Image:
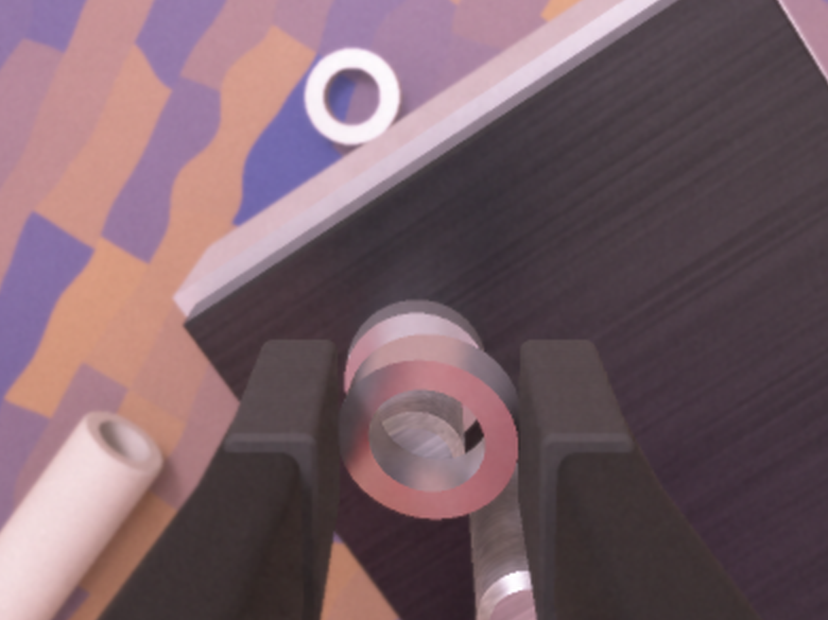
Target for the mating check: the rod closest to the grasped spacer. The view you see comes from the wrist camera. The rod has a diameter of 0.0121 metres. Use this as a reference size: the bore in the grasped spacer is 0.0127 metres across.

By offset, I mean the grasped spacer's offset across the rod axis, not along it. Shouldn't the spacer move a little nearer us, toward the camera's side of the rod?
No
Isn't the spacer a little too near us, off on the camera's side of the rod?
Yes
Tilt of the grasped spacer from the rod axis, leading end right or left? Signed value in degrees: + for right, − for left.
+8
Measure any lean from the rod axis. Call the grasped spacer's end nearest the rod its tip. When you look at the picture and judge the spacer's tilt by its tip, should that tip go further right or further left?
The tip should go further left.
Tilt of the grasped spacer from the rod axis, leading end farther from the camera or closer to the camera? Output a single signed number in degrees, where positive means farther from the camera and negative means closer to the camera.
-9
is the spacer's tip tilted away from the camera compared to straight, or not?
no
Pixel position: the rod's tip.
(414, 465)
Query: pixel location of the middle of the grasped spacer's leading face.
(433, 411)
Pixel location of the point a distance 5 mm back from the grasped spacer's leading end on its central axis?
(427, 436)
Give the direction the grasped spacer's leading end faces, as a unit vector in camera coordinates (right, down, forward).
[0.14, -0.30, 0.94]
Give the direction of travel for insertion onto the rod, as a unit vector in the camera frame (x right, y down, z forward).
[0.00, -0.16, 0.99]
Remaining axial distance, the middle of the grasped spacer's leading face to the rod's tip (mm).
2.1 mm
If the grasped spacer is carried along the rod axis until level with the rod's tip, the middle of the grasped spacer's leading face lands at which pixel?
(433, 403)
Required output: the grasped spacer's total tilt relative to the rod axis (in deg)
12°
